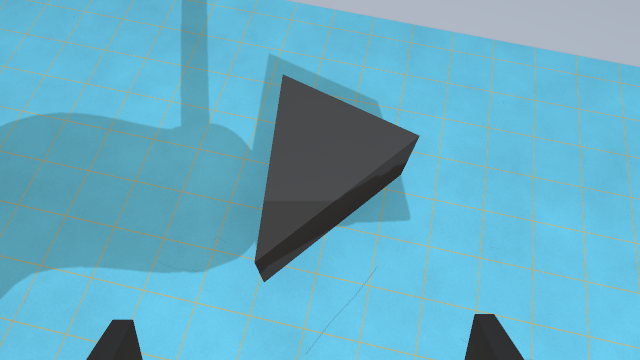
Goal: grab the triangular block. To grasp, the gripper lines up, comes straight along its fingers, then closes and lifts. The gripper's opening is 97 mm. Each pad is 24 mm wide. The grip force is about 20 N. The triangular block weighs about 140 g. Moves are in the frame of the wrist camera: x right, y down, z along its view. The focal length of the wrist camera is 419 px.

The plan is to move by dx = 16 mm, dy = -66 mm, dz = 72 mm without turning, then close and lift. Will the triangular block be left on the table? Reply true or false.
true

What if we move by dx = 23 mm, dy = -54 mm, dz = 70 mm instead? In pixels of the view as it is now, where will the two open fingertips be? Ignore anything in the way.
(256, 171) and (464, 170)

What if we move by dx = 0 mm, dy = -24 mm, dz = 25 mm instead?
(170, 254) and (443, 251)

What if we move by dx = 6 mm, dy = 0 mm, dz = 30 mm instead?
(192, 317) and (456, 312)

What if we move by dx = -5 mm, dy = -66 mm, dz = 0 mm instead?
(123, 126) and (450, 126)
